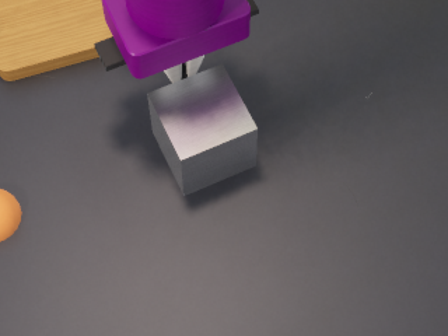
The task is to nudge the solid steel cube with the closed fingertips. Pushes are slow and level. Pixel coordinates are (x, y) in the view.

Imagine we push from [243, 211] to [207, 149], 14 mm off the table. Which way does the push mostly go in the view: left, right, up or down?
up

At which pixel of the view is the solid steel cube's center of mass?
[203, 130]

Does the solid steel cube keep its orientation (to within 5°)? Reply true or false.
true
